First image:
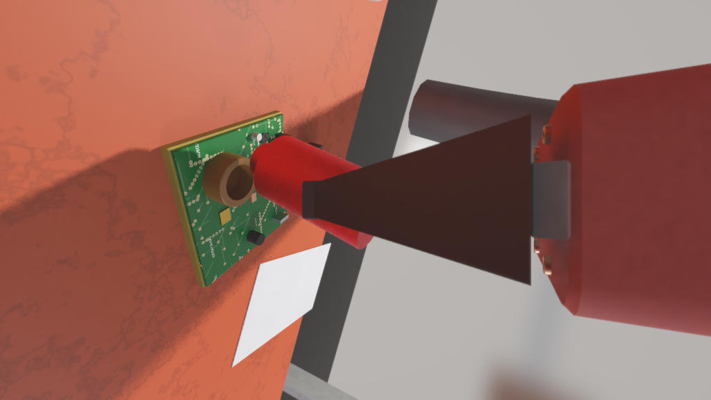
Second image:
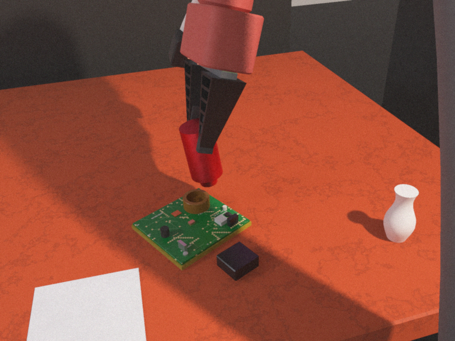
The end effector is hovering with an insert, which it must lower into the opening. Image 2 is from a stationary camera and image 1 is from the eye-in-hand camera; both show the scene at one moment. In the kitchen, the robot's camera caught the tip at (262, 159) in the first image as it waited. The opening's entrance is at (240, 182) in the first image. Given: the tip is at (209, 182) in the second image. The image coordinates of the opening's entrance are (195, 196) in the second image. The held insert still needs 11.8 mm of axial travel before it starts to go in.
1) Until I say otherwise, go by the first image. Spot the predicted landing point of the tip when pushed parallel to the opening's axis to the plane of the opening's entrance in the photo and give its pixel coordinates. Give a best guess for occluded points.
(243, 153)

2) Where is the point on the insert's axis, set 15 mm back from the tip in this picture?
(286, 171)

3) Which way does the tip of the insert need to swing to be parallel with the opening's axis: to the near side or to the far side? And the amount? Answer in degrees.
2° to the near side

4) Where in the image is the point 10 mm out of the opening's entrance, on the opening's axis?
(256, 187)

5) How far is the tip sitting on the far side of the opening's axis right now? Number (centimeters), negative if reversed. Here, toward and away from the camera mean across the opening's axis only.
-0.47

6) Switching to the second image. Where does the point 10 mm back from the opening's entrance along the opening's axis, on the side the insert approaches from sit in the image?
(195, 188)

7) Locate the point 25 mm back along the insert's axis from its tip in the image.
(204, 161)

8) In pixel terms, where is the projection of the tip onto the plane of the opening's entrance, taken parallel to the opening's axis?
(209, 192)

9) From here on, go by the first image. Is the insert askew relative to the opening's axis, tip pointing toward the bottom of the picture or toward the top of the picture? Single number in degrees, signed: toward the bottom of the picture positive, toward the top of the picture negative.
-8

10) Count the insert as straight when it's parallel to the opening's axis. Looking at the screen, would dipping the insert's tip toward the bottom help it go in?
Yes
